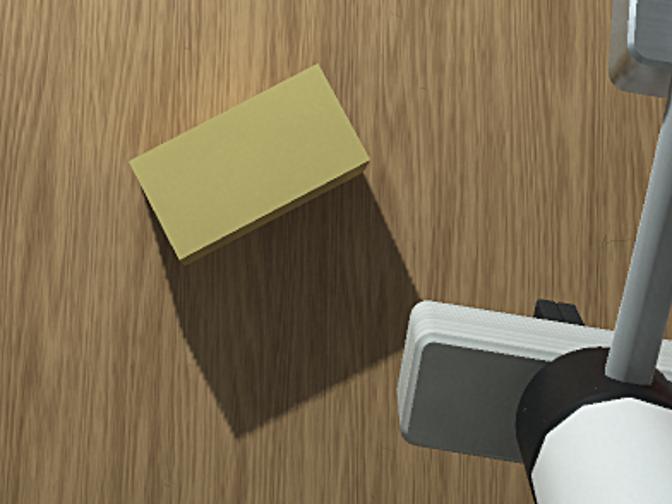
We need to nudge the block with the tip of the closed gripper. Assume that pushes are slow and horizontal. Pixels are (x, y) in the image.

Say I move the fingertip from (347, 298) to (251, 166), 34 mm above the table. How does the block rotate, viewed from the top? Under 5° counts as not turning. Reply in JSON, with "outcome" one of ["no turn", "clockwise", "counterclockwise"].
{"outcome": "no turn"}
